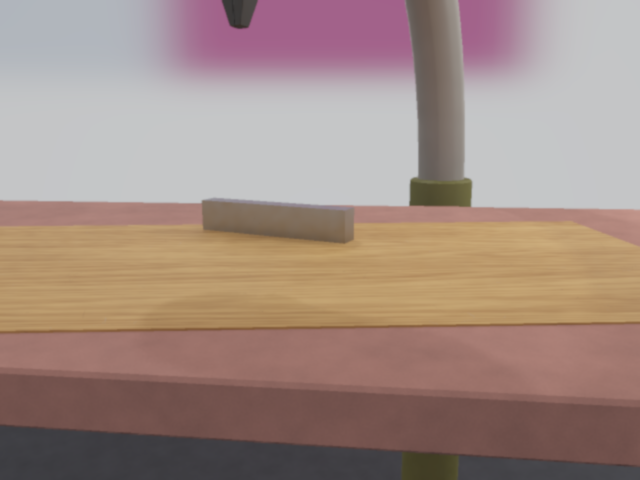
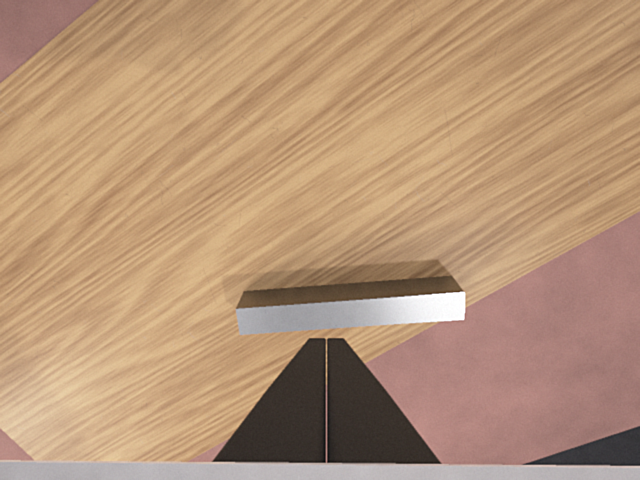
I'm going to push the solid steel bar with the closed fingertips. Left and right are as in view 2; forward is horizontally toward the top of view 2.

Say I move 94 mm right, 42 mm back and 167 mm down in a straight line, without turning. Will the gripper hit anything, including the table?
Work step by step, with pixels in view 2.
Path of the gripper's tip: (326, 351) to (460, 274)
Height above the table: 174 mm to 8 mm
After 181 mm, a finger hits the solid steel bar at (464, 292).
Answer: Yes.
